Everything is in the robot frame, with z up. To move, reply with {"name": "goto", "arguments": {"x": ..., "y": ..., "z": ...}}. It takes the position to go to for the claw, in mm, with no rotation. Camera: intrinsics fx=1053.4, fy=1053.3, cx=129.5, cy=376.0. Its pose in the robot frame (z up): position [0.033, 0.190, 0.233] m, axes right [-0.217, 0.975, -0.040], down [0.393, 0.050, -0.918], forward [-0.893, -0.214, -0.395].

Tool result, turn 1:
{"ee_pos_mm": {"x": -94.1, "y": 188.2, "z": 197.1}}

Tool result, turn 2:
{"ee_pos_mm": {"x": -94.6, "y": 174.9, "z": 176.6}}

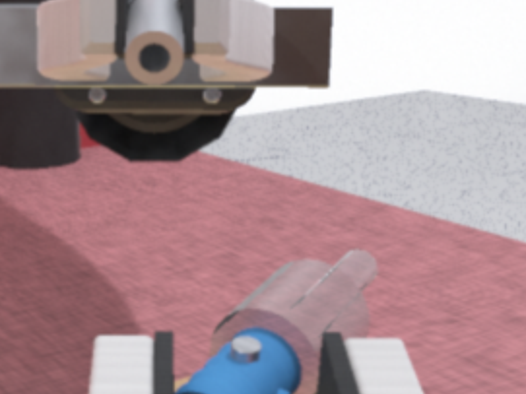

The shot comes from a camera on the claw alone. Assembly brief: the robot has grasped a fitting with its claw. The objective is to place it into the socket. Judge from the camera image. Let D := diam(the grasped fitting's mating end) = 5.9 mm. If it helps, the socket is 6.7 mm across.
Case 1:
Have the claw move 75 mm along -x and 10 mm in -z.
{"name": "goto", "arguments": {"x": -169.6, "y": 174.9, "z": 166.6}}
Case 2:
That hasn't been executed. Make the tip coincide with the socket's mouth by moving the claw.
{"name": "goto", "arguments": {"x": -153.5, "y": 130.8, "z": 201.8}}
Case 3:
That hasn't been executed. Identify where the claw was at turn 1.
{"x": -94.1, "y": 188.2, "z": 197.1}
